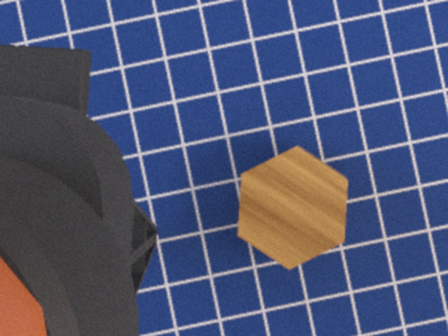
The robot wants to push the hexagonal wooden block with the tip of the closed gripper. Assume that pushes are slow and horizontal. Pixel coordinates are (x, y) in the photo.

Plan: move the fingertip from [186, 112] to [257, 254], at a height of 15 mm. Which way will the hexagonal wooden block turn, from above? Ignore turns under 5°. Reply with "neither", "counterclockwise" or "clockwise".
counterclockwise
